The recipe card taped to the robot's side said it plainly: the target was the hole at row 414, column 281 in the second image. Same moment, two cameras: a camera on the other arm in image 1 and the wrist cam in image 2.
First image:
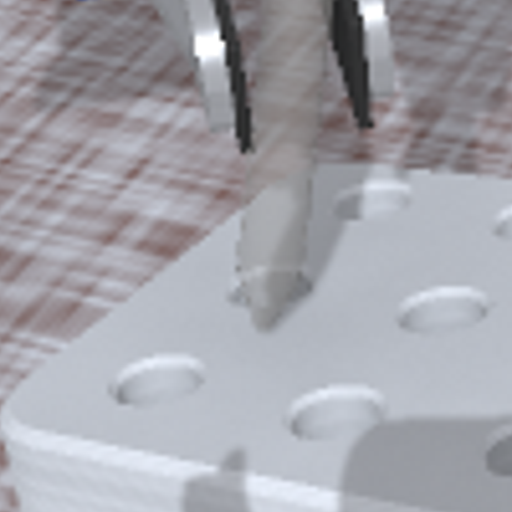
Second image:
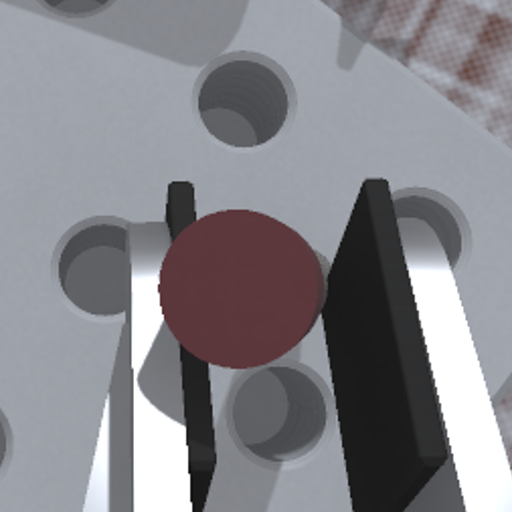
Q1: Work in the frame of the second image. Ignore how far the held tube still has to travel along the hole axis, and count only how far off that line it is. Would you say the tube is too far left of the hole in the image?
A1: No
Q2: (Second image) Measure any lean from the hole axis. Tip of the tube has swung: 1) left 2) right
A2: 2
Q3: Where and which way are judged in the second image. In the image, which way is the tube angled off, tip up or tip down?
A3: Tip up
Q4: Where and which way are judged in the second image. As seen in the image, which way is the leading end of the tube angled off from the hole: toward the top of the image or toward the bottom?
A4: top
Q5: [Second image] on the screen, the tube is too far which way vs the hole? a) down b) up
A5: b
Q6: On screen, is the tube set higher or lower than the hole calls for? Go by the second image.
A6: higher
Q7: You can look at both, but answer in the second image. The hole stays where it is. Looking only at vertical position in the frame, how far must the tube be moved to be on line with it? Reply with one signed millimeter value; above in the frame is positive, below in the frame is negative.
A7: -14.6 mm
